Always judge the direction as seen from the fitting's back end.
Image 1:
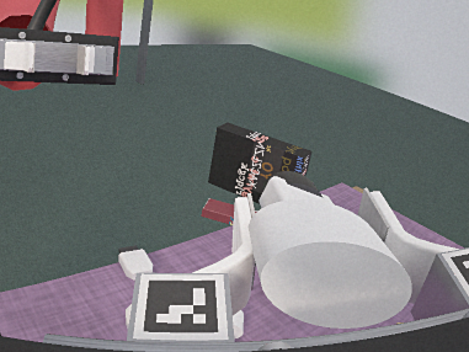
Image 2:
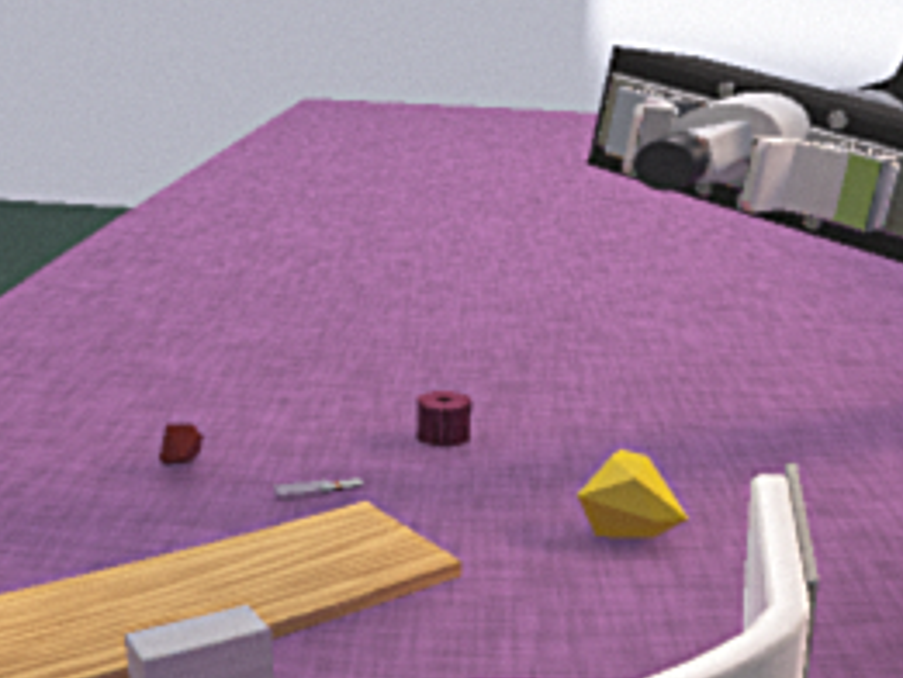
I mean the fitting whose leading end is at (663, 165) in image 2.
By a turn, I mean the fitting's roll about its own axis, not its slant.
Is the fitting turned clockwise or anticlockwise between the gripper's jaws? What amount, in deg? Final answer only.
24° clockwise
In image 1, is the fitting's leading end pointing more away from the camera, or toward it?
away
